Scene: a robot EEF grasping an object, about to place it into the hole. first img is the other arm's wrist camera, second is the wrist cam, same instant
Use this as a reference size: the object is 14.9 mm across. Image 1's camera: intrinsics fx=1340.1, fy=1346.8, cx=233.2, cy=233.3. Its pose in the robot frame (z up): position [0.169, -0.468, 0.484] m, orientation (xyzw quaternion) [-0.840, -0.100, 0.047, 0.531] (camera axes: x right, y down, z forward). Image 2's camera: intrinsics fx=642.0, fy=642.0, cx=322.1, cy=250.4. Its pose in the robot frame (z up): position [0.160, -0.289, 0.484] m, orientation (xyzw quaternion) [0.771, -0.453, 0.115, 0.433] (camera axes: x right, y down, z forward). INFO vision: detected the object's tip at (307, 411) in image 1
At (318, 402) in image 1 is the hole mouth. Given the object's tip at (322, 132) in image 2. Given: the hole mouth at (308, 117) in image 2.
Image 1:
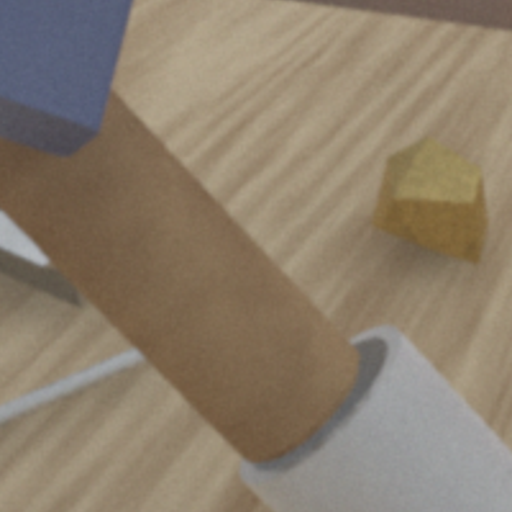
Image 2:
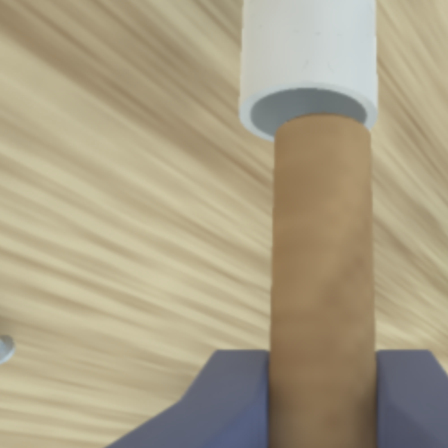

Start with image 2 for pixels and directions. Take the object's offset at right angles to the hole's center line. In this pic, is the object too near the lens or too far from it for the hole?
Too far
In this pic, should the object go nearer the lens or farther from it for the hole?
Nearer
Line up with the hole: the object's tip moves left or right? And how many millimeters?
Left, 2 mm
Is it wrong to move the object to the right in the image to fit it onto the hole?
Yes
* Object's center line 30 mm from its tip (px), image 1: (86, 181)
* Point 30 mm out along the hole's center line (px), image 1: (105, 178)
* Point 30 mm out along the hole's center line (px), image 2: (306, 314)
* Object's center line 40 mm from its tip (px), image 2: (322, 397)
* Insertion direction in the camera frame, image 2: [0.00, -0.96, 0.27]
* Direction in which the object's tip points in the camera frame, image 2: [0.00, -0.96, 0.27]
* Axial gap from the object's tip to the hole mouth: 1 mm
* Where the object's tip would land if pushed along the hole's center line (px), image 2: (322, 125)
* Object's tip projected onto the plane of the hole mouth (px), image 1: (315, 419)
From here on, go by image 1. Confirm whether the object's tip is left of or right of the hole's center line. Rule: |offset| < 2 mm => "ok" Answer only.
ok
